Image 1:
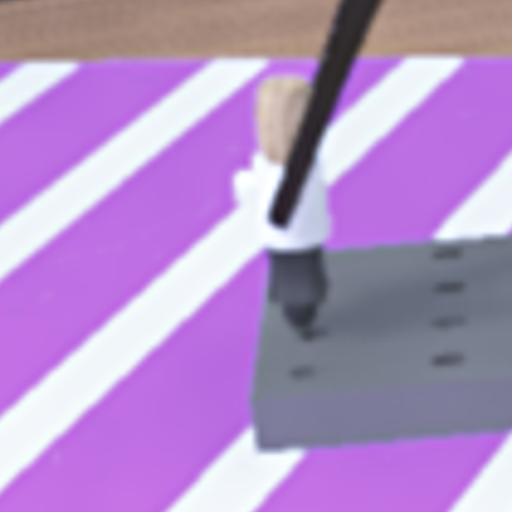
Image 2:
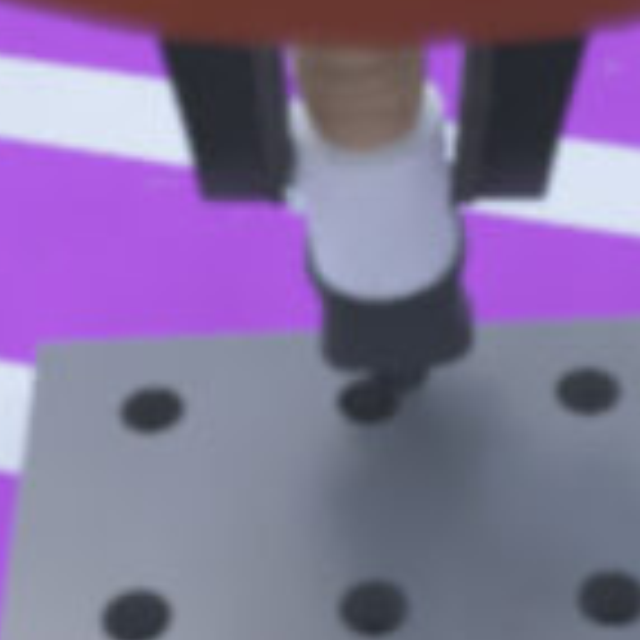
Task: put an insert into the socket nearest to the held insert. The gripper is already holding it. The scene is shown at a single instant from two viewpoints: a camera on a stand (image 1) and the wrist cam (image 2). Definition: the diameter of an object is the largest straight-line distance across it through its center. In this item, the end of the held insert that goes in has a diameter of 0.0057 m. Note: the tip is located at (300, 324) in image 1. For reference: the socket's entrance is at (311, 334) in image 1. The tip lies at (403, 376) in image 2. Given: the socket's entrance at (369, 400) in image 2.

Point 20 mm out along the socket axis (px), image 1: (298, 221)
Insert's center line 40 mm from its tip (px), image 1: (284, 99)
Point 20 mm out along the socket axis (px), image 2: (358, 228)
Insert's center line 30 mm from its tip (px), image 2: (366, 113)
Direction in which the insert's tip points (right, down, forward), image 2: [0.11, 0.59, 0.80]
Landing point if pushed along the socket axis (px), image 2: (404, 384)
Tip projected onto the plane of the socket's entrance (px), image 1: (301, 329)
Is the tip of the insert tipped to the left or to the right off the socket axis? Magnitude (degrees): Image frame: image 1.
Left, 2°
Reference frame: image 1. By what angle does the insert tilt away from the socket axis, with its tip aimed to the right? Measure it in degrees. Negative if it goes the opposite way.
-2
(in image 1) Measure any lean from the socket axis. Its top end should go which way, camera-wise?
Away from the camera.
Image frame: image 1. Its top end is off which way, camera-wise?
Toward the camera.
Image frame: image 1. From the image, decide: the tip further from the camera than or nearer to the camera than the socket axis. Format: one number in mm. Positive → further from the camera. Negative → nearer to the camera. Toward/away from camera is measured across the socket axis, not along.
3.3
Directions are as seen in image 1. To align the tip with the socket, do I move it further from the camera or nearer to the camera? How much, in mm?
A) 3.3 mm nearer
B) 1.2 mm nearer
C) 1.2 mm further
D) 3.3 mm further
A
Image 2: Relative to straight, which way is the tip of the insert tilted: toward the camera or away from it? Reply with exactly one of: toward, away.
away
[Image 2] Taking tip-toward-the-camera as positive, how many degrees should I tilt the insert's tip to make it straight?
3 degrees
